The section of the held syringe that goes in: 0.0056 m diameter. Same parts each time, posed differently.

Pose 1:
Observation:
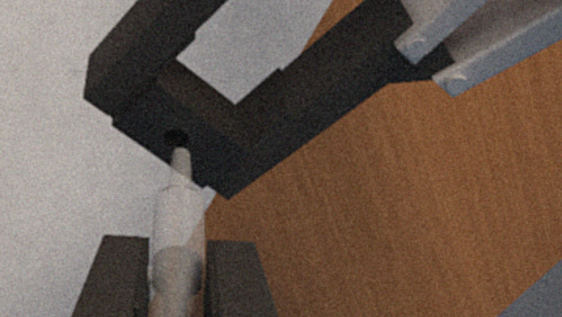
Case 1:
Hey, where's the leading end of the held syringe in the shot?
[180, 154]
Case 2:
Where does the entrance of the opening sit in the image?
[175, 138]
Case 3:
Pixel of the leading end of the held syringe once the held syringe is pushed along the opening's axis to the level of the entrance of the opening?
[181, 148]

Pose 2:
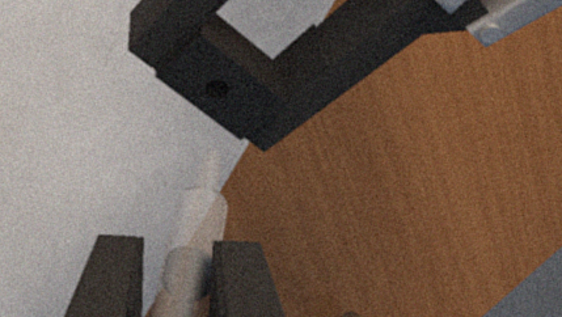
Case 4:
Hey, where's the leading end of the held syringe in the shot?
[211, 157]
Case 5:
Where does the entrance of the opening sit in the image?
[216, 89]
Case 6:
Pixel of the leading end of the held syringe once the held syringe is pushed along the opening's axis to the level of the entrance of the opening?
[211, 113]

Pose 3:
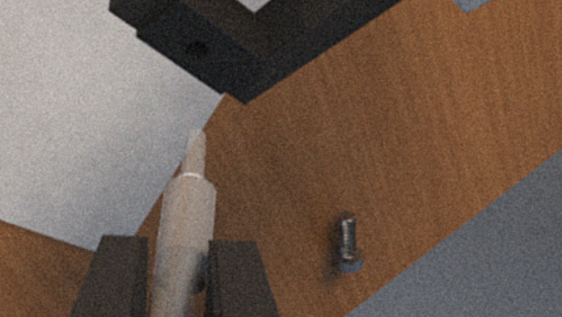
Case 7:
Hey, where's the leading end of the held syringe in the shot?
[196, 135]
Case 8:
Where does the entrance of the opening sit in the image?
[196, 49]
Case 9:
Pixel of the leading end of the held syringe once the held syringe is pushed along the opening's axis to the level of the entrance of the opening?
[200, 57]

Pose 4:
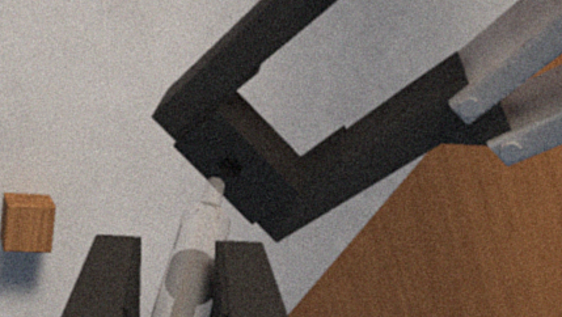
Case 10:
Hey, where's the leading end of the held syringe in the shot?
[215, 185]
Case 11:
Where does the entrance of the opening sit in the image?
[230, 167]
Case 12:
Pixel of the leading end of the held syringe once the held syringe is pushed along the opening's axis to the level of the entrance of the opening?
[224, 163]
